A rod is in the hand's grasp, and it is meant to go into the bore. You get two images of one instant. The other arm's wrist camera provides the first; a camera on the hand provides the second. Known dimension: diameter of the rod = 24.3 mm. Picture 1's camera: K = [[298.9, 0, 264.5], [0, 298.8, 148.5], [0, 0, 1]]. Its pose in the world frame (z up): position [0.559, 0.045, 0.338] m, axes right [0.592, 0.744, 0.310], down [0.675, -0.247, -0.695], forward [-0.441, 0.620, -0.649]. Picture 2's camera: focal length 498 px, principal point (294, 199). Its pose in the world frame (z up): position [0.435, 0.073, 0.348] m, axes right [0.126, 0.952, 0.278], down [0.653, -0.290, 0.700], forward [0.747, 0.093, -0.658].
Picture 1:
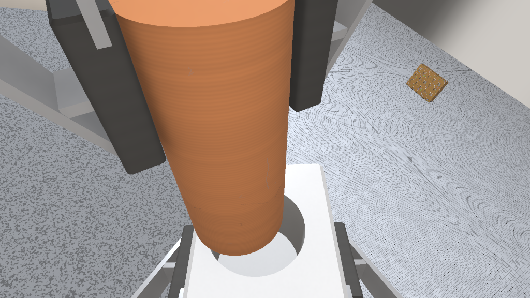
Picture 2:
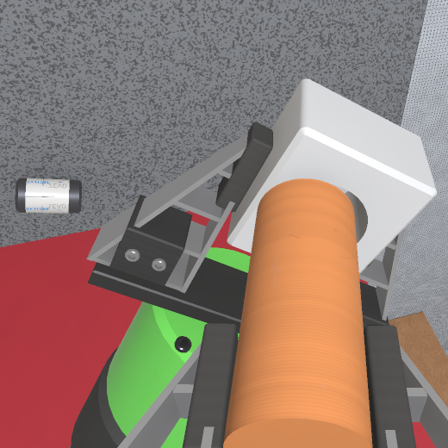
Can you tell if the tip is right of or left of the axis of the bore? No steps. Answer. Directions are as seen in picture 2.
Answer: left

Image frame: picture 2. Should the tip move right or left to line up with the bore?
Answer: right

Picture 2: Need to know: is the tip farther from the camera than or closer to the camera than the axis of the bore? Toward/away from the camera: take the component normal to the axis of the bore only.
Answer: closer

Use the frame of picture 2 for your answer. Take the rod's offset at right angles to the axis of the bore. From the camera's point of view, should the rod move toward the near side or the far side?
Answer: Toward the far side.
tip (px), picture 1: (238, 212)
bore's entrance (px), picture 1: (256, 227)
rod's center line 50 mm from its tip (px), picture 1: (210, 34)
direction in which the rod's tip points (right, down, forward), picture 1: [0.02, 0.68, 0.73]
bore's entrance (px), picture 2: (316, 222)
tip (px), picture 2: (305, 216)
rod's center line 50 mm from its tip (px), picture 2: (298, 413)
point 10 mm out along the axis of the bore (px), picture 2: (316, 250)
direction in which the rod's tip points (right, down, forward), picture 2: [0.04, -0.65, 0.76]
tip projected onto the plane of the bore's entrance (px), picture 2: (305, 208)
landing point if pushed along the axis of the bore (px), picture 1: (239, 218)
